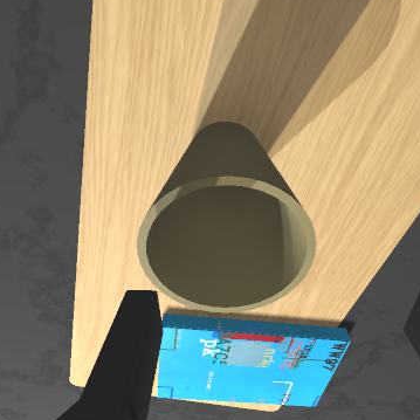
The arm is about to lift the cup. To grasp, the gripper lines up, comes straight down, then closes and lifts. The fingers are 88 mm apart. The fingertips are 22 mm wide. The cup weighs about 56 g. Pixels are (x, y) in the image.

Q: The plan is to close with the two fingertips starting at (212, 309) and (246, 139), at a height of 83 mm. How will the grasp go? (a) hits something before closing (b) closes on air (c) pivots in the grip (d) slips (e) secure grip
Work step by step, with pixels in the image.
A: Way in: clear.
The fingers overlap it by 8 mm from their tips.
Width at the pads: 68 mm
Once gripped, the pads press on it head-on.
Weight: about 56 g
Center of mass: (225, 190), 2 mm horizontally from the middle of where it's gripped
The pads can hold that.
Answer: e
